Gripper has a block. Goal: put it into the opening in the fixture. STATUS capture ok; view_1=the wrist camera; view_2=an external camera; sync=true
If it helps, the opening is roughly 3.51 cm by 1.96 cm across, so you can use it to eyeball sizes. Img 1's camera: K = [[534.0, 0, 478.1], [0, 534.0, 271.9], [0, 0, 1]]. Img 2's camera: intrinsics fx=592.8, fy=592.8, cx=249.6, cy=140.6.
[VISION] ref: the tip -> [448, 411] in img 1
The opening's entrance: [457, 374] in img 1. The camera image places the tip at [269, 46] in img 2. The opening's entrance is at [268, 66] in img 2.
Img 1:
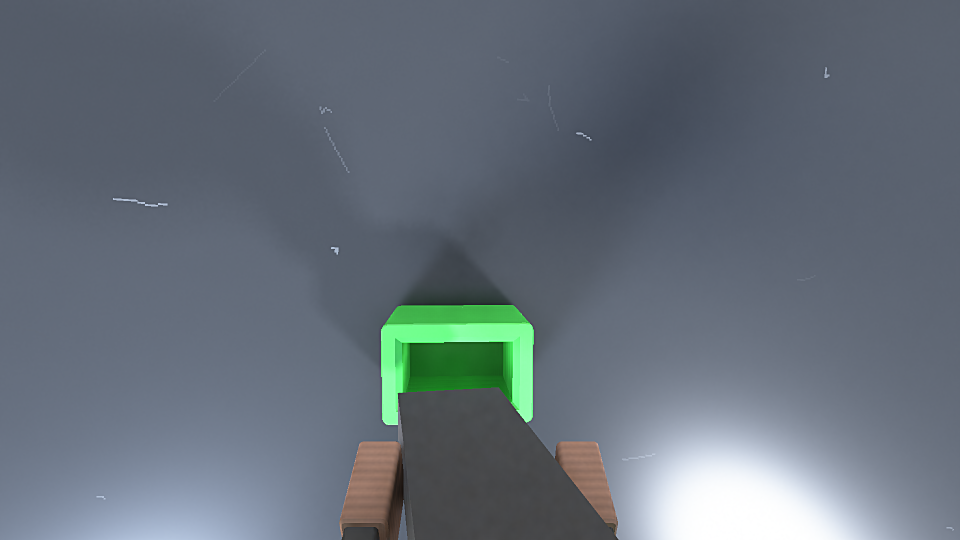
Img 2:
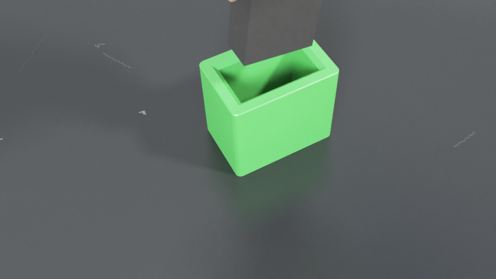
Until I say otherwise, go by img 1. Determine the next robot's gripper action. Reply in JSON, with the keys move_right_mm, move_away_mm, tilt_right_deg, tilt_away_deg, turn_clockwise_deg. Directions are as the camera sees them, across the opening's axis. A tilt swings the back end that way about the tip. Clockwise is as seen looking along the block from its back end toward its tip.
{"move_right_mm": 3.0, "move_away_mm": -5.9, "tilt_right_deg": -7, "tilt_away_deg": 0, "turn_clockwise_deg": 0}
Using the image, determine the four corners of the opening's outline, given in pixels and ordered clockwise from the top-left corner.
[401, 344], [513, 342], [513, 403], [402, 405]
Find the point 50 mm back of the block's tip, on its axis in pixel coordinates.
[482, 497]
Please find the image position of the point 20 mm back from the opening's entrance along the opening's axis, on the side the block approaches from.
[459, 393]
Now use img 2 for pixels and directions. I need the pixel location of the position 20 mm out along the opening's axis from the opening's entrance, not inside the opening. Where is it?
[268, 29]
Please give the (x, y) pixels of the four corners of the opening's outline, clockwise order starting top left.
[218, 66], [294, 36], [319, 66], [241, 99]
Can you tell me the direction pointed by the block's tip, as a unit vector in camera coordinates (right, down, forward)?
[-0.09, 0.64, 0.76]
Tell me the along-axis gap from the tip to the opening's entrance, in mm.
17.7 mm
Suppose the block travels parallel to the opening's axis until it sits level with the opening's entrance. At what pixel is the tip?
[269, 79]
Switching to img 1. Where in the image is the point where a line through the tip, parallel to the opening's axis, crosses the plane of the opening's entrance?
[448, 392]
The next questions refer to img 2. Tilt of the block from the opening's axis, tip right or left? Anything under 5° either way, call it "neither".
Left
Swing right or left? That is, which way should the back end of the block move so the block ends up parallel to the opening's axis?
Left
